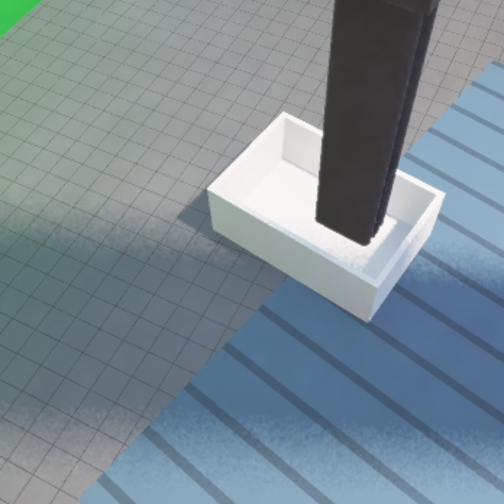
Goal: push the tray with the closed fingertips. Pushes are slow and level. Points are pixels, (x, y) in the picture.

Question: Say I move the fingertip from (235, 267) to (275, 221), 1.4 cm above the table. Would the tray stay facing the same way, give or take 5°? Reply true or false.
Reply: false
